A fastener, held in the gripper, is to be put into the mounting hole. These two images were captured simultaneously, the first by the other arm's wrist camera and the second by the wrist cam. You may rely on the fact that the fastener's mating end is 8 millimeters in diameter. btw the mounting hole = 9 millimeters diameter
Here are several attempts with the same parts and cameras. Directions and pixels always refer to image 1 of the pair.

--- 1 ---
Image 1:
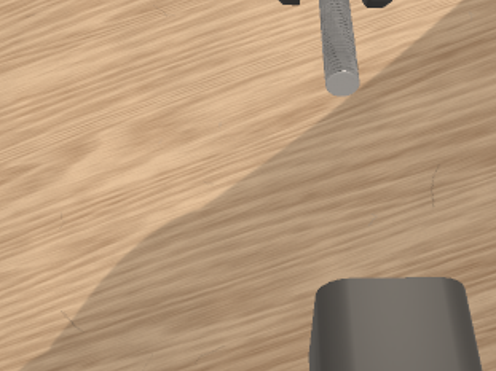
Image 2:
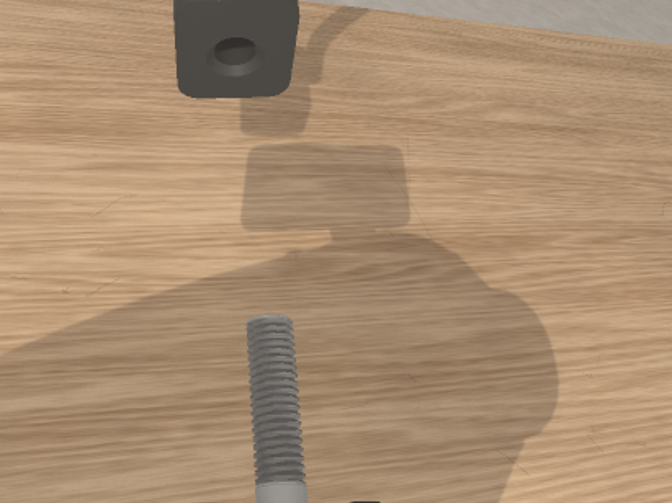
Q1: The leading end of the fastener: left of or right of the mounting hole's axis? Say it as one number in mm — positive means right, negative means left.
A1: -2.4
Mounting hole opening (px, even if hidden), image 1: [381, 329]
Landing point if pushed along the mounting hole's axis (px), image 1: [367, 322]
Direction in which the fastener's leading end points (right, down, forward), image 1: [0.06, 0.72, -0.70]

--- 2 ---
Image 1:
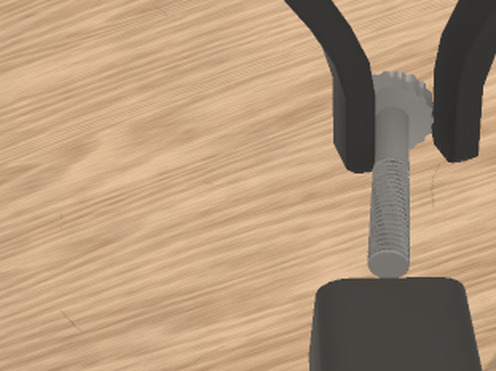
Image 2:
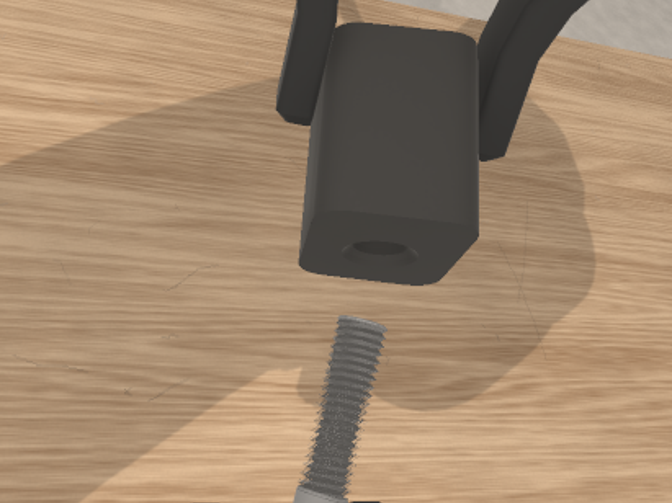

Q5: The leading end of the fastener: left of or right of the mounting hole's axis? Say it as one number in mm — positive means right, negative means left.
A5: 2.6
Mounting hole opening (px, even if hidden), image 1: [381, 329]
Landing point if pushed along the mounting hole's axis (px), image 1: [396, 324]
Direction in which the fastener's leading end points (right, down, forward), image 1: [-0.08, 0.60, -0.80]

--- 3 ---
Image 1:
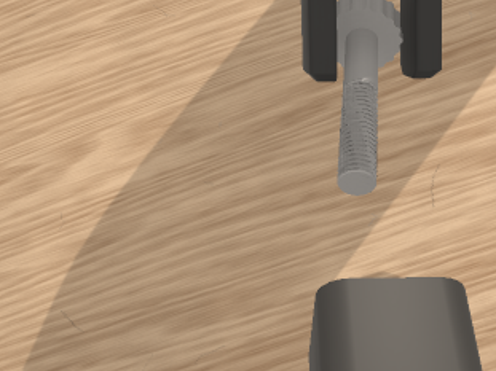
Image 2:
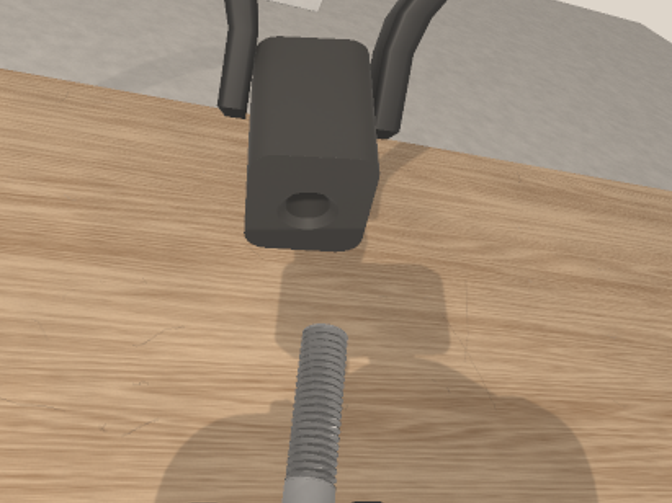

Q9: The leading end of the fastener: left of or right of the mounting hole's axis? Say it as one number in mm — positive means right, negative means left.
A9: -1.5
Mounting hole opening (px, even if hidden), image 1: [381, 329]
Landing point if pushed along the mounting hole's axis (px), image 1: [371, 318]
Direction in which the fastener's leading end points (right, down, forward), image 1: [-0.05, 0.71, -0.70]

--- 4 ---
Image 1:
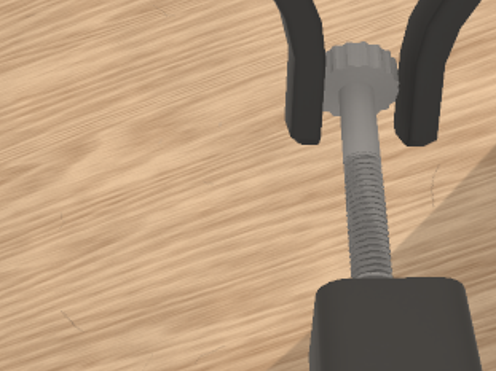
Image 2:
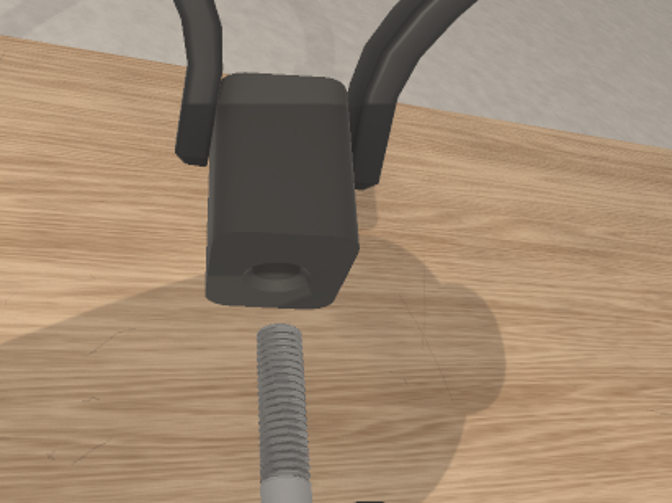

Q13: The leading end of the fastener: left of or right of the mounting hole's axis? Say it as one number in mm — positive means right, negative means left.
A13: -0.7
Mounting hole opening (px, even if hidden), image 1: [381, 329]
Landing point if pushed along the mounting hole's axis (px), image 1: [378, 333]
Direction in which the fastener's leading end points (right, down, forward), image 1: [0.05, 0.81, -0.58]

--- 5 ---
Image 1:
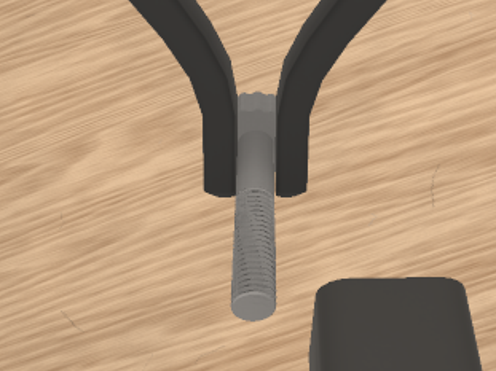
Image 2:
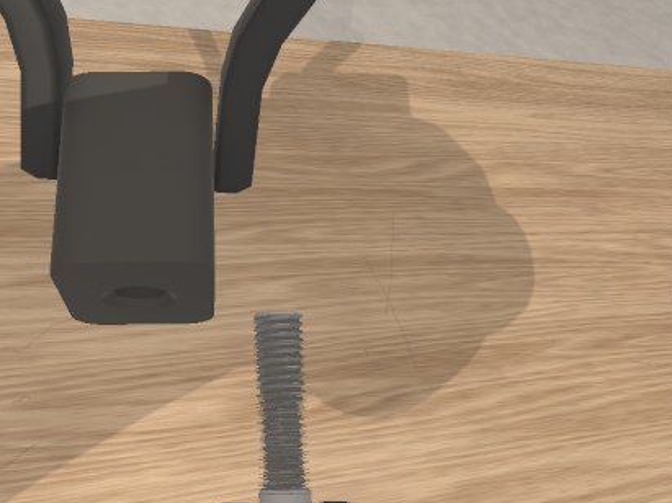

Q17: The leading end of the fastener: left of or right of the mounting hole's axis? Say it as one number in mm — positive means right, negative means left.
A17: -21.8
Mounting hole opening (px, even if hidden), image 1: [381, 329]
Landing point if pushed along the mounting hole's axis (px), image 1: [253, 326]
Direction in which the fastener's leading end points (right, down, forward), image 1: [0.08, 0.61, -0.79]
